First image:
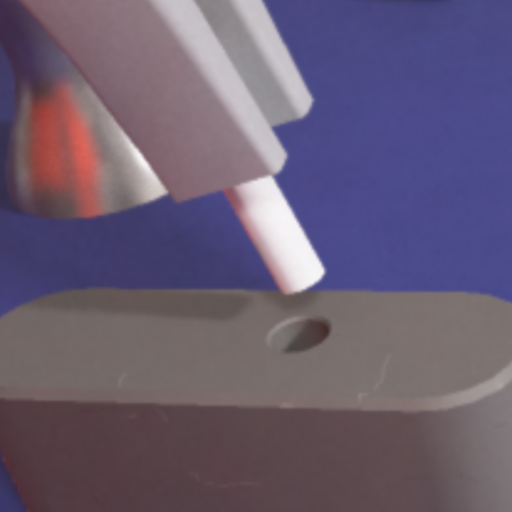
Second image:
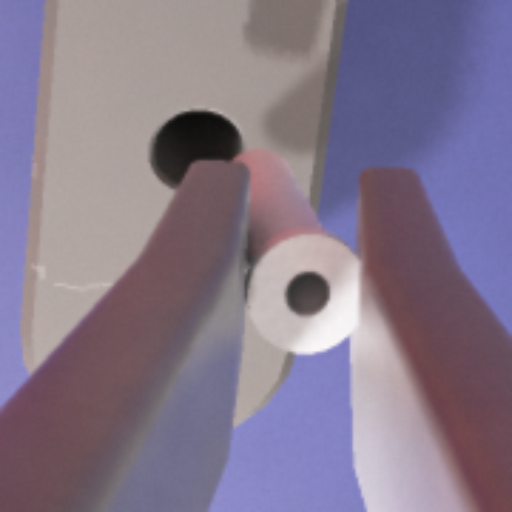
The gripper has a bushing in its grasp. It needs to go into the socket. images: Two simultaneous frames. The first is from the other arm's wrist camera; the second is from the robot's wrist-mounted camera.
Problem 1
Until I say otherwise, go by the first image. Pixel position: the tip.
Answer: [302, 280]

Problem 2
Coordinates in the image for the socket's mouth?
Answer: [298, 333]

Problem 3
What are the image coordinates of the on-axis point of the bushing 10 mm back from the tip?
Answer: [267, 218]

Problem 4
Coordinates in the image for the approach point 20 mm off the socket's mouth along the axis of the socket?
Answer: [261, 206]

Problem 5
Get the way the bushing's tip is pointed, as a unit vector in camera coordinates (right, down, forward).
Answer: [0.39, 0.78, 0.49]

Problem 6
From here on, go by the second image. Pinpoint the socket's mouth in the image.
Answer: [198, 151]

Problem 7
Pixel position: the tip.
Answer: [257, 184]

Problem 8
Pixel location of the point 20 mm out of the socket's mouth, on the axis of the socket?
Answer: [199, 273]

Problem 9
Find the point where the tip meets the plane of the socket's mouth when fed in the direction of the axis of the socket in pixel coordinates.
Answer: [255, 155]

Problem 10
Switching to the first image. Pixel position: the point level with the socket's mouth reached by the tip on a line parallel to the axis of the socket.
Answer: [311, 312]

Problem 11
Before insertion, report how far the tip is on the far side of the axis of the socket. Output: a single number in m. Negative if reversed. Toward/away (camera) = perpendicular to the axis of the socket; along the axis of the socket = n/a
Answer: +0.0046

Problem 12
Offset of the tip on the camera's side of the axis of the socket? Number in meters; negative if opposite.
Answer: -0.0046

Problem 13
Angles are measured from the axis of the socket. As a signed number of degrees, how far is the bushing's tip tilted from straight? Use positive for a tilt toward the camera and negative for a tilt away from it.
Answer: +10.7°

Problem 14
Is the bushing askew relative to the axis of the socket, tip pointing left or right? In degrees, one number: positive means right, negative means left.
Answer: +13.2

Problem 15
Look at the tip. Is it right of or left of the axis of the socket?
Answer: right

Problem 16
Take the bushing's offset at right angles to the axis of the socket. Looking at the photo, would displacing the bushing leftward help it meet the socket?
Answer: Yes

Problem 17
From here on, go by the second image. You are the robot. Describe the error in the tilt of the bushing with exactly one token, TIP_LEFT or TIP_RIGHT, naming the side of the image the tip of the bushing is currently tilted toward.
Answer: TIP_LEFT
